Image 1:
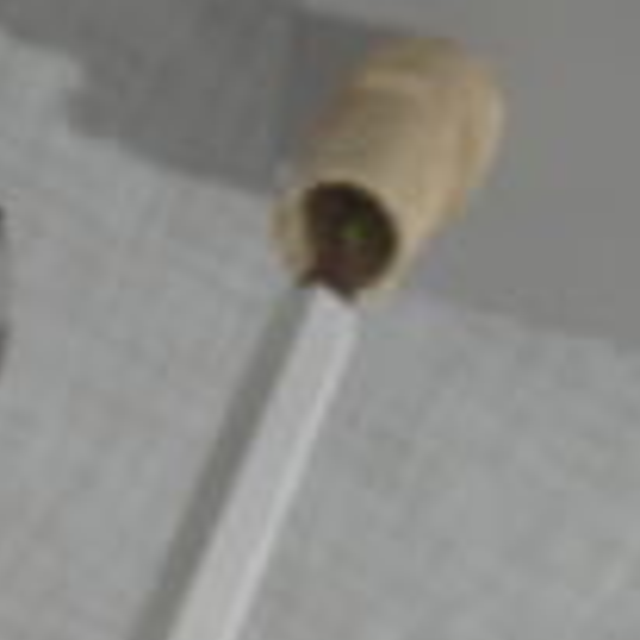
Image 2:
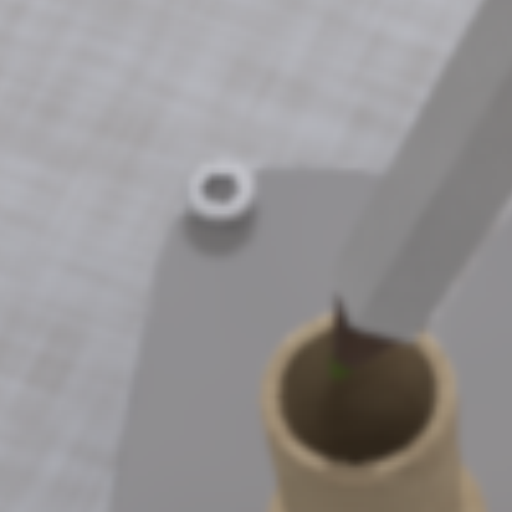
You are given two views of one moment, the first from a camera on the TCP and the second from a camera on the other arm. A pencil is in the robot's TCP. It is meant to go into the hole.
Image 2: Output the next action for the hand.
Tilt the pencil's rear end 20 deg to the left and 4 deg away from the viewer, pivoting on its leading end. Move the pencil 1 mm to the right and 2 mm toward the viewer. Then slide it straight in.
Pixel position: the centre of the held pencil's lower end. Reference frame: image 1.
(354, 225)
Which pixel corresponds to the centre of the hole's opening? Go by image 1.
(339, 237)
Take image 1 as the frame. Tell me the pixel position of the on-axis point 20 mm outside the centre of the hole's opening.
(282, 321)
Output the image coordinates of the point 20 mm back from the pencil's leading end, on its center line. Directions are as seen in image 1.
(292, 373)
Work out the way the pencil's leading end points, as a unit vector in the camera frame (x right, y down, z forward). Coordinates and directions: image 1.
[0.33, -0.75, 0.58]
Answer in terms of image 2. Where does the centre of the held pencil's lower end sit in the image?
(336, 373)
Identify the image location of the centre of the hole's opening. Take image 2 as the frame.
(357, 392)
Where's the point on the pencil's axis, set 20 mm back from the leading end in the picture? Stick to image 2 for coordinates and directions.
(423, 232)
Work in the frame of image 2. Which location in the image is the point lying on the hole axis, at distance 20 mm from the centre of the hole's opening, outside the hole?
(336, 238)
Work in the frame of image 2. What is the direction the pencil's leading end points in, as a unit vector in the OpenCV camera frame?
[-0.37, 0.36, 0.86]
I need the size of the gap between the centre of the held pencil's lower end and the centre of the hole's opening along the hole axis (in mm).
0
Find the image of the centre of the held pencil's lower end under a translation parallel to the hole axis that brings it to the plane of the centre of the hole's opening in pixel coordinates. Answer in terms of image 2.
(336, 375)
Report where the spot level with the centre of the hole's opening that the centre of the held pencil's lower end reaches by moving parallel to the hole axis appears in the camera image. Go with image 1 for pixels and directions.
(355, 224)
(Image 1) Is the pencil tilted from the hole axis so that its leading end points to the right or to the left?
right
